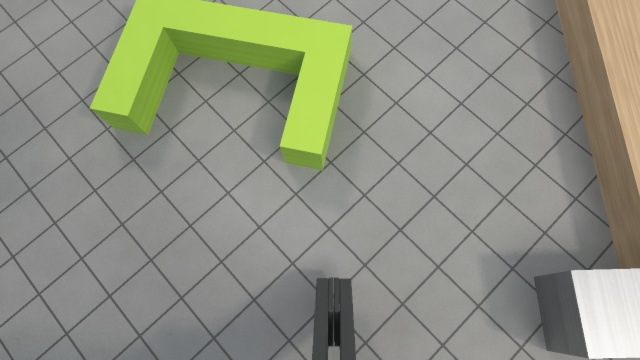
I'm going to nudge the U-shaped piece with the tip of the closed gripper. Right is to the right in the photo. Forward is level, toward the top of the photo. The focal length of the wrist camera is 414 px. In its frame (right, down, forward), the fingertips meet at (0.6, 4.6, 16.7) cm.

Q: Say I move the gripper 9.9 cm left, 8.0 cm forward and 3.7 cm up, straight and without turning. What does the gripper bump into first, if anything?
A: Nothing

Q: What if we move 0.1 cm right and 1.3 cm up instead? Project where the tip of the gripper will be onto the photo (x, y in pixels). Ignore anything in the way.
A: (337, 292)
